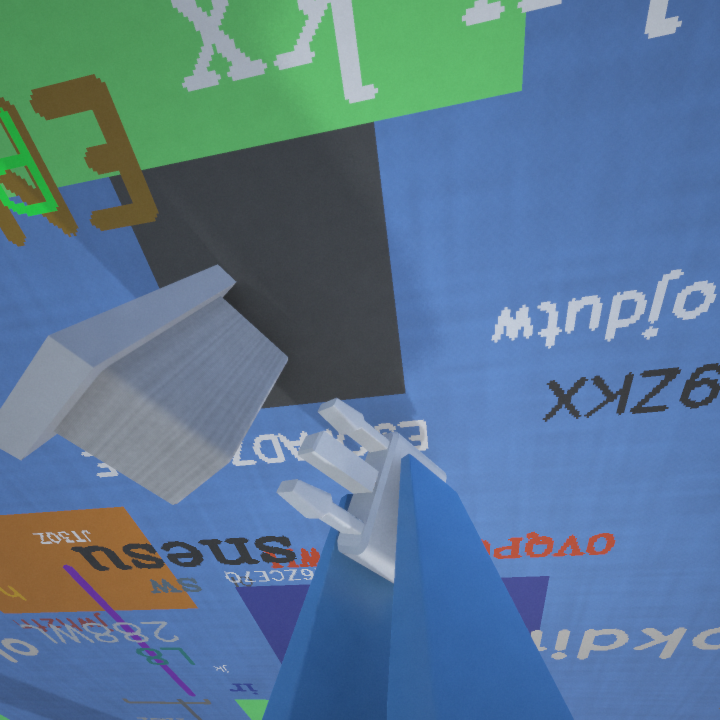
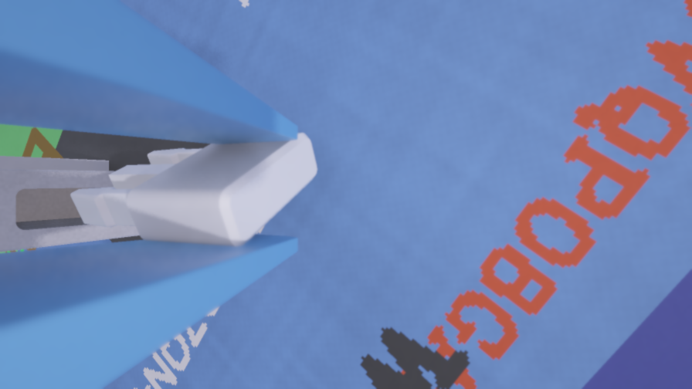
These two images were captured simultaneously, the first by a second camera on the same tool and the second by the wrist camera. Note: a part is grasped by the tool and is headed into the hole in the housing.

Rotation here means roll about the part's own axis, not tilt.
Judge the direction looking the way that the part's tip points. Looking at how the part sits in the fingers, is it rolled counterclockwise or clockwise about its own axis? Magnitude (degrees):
Counterclockwise, 26°
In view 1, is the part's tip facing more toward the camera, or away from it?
Toward
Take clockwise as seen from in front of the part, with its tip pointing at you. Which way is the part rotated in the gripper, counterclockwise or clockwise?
Clockwise
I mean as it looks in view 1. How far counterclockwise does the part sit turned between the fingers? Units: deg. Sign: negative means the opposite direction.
-26
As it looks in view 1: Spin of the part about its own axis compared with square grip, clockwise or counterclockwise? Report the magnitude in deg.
Clockwise, 26°
